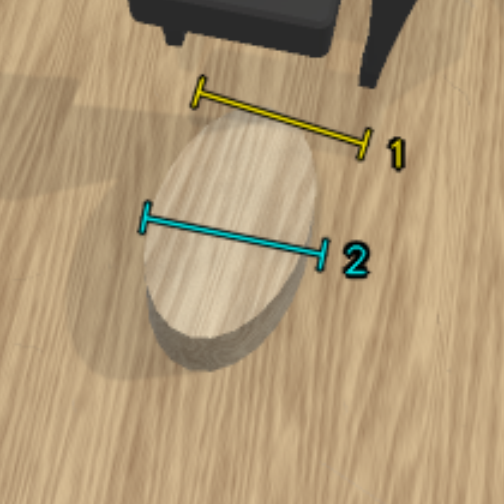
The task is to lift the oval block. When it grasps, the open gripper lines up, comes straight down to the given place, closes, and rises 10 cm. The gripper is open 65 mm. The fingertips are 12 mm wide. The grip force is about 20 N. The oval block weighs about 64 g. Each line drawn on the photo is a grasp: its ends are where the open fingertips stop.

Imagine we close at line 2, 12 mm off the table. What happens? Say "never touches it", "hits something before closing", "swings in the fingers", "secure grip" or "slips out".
secure grip
